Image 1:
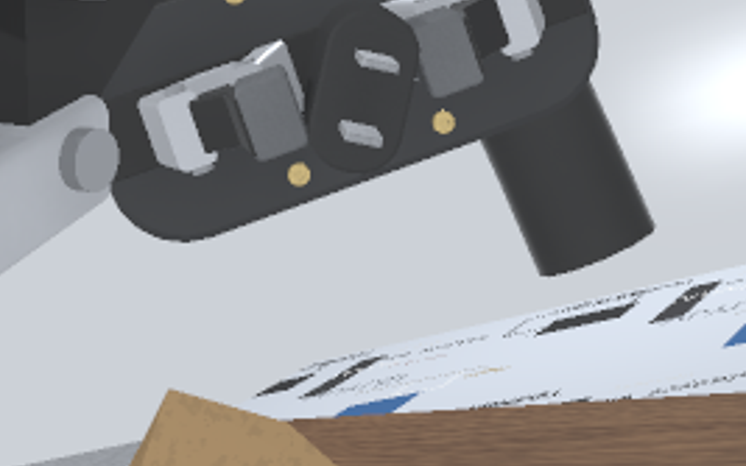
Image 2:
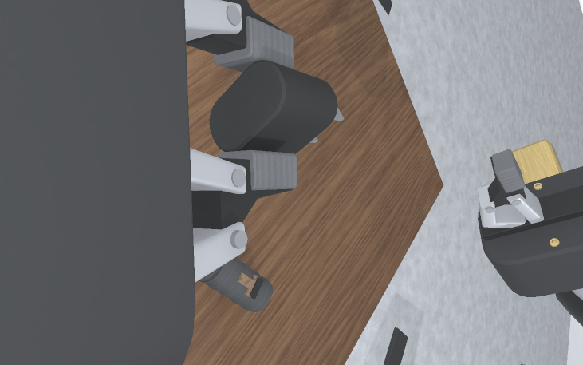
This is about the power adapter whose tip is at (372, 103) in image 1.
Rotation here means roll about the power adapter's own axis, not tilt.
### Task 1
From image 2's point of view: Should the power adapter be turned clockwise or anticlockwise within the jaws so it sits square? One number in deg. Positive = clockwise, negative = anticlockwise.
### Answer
+32
